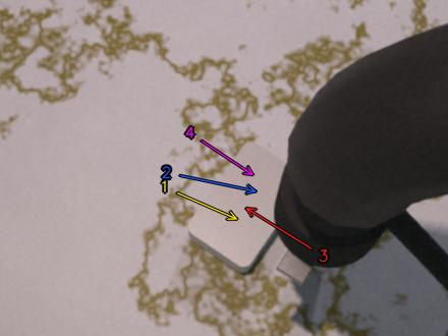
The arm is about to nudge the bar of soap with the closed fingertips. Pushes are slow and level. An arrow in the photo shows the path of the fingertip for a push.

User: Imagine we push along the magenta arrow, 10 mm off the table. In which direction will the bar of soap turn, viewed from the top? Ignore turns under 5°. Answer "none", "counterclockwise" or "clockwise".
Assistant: clockwise

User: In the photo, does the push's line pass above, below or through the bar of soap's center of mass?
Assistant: Above it

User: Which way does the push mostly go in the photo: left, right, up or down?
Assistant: right
